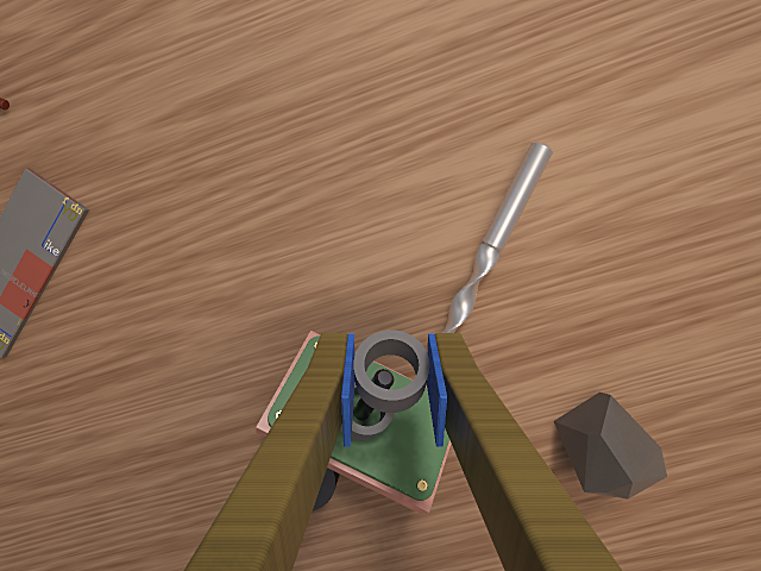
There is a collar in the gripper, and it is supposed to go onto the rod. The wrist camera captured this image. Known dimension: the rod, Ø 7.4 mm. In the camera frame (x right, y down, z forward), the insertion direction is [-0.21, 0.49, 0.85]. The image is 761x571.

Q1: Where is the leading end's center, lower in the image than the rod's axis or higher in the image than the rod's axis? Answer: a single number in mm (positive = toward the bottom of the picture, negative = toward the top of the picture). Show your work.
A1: Leading end at (390, 378), rod at (384, 377)
Gap along the axis ≈ 5.6 mm
Pushed straight on, it lands at (387, 383)
Its miss has a component of 5.4 px toward the bottom of the picture
Scale that way ≈ 2.69 px/mm
Offset = 5.4 / 2.69 = 2.0 mm
Answer: 2.0
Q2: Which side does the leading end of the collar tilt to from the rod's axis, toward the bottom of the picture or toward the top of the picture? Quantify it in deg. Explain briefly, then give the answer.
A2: Leading end at (390, 378)
10 mm back along its center line: (391, 366)
If it were straight, that would be at (397, 368)
The difference has a component of 1.7 px toward the top of the picture
At about 2.88 px/mm, that's 1.7 / 2.88 = 0.6 mm
Its tail end leans asin(0.6 / 10) = 3° that way, so its leading end points toward the bottom of the picture
Answer: Down, 3 degrees
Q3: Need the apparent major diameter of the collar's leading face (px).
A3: 71 px
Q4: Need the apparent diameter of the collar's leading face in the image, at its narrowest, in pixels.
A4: 66 px
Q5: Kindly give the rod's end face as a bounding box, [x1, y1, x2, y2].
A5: [377, 371, 391, 384]
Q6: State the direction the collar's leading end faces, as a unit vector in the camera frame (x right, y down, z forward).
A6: [0.00, 0.55, 0.84]
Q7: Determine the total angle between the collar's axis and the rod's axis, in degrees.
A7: 12 degrees
